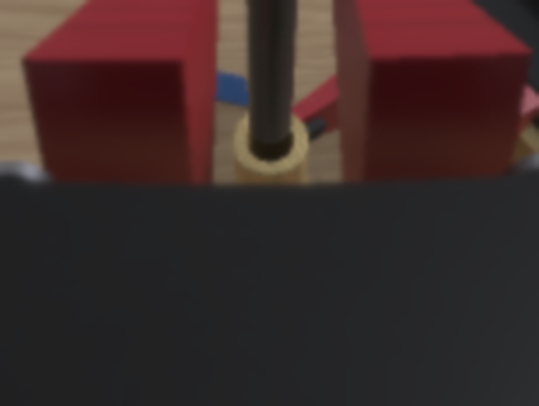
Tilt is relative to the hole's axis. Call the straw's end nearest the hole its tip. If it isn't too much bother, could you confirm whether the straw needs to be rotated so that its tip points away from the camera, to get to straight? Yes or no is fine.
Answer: Yes
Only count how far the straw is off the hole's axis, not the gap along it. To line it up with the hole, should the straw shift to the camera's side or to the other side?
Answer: the other side
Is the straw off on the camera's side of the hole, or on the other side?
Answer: the camera's side
